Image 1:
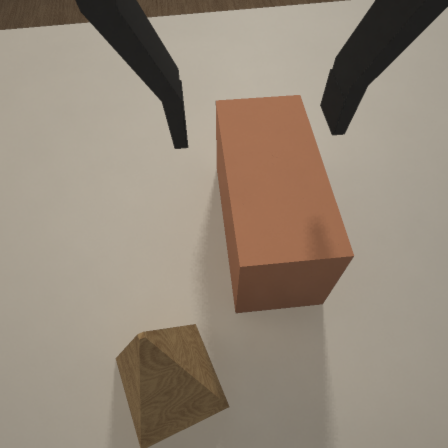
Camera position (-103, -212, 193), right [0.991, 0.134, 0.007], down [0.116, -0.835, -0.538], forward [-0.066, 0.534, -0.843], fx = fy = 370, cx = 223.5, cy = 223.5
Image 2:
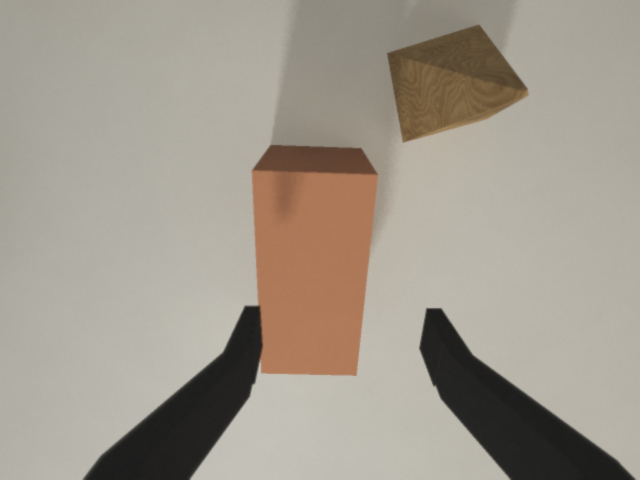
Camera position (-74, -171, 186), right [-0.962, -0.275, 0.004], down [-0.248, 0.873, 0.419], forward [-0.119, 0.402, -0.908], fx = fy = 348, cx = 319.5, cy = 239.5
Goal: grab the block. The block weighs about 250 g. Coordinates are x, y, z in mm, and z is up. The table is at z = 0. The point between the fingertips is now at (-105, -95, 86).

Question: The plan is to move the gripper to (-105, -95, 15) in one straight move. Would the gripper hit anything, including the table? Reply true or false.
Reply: true

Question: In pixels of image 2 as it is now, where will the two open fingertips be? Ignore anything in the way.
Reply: (281, 242) and (387, 244)
